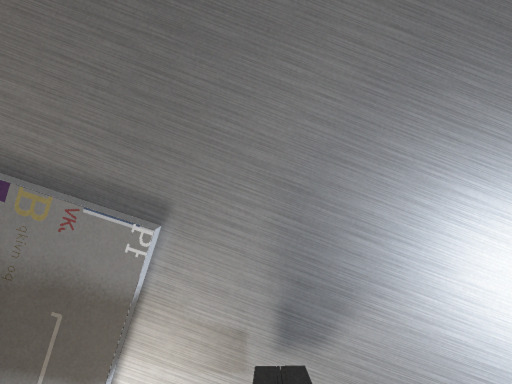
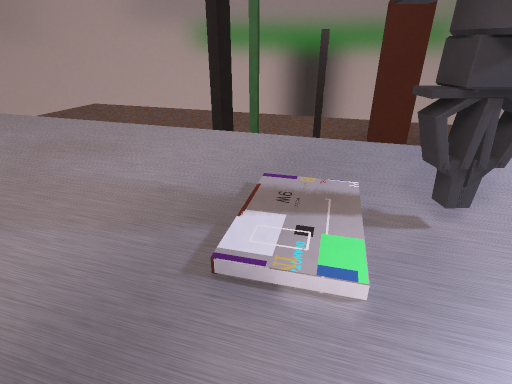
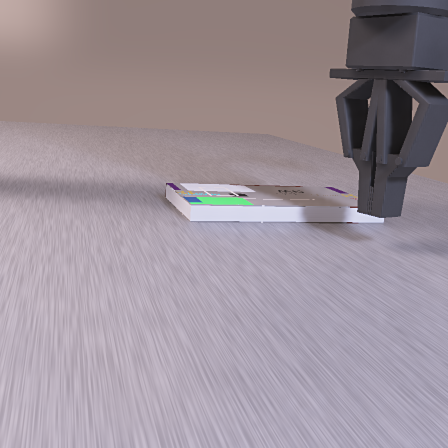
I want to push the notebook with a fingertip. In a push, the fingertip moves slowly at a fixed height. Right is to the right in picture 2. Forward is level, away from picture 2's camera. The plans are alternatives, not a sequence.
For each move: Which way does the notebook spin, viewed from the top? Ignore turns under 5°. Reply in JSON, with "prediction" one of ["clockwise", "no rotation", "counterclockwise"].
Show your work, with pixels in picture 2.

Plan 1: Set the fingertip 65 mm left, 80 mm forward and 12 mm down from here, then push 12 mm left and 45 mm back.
Center of mass: (300, 218)
Path: (342, 178) to (342, 197)
Looking along the push, its line passes 34 mm left of the center of mass.
Pushing on the left turns it clockwise.
Answer: {"prediction": "clockwise"}

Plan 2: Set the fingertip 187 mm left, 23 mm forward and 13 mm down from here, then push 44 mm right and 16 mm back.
Center of mass: (300, 218)
Path: (223, 203) to (273, 212)
Looking along the push, its line passes 1 mm left of the center of mass.
That leaves almost no lever to turn it.
Answer: {"prediction": "no rotation"}

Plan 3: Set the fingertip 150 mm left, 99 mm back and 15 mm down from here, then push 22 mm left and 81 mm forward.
Center of mass: (300, 218)
Path: (270, 311) to (236, 230)
Looking along the push, its line passes 54 mm left of the center of mass.
Pushing on the left turns it clockwise.
Answer: {"prediction": "clockwise"}

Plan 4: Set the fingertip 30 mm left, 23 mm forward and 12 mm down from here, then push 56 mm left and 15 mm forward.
Center of mass: (300, 218)
Path: (398, 202) to (331, 195)
Looking along the push, its line passes 46 mm right of the center of mass.
Pushing on the right turns it counterclockwise.
Answer: {"prediction": "counterclockwise"}

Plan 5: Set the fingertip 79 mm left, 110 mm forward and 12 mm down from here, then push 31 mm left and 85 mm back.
Center of mass: (300, 218)
Path: (324, 168) to (308, 201)
Looking along the push, its line passes 1 mm left of the center of mass.
That leaves almost no lever to turn it.
Answer: {"prediction": "no rotation"}

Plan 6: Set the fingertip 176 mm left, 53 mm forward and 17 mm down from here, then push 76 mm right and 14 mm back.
Center of mass: (300, 218)
Path: (237, 192) to (316, 199)
Looking along the push, its line passes 44 mm left of the center of mass.
Pushing on the left turns it clockwise.
Answer: {"prediction": "clockwise"}
